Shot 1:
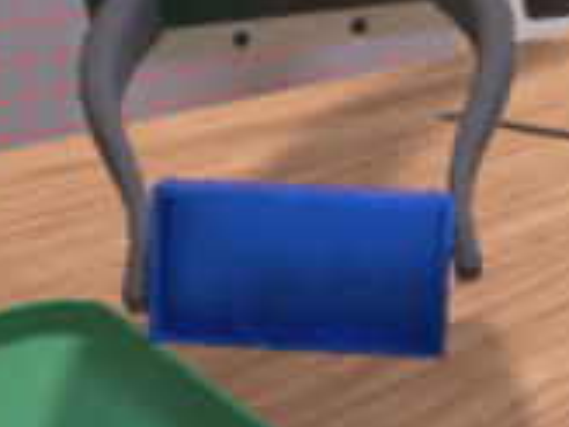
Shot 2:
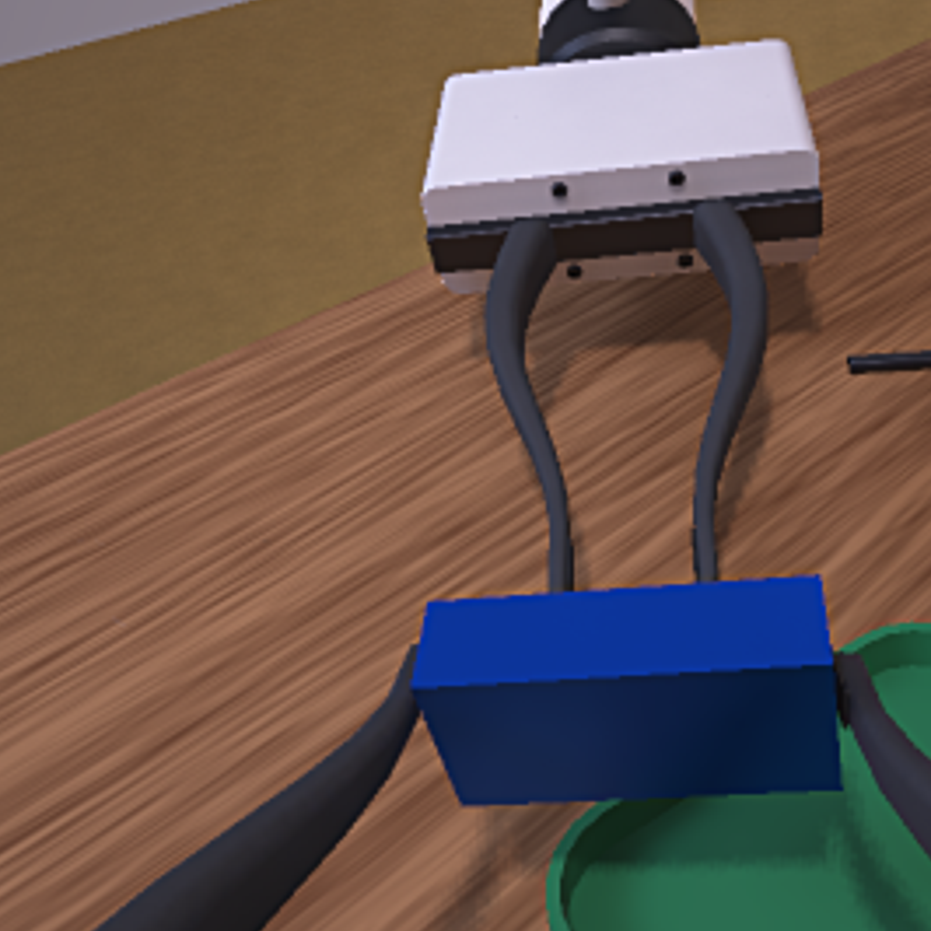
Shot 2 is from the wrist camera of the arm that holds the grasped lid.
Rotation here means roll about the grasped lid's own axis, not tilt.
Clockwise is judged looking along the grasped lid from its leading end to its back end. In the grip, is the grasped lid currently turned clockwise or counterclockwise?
clockwise
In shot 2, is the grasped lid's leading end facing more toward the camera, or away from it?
away
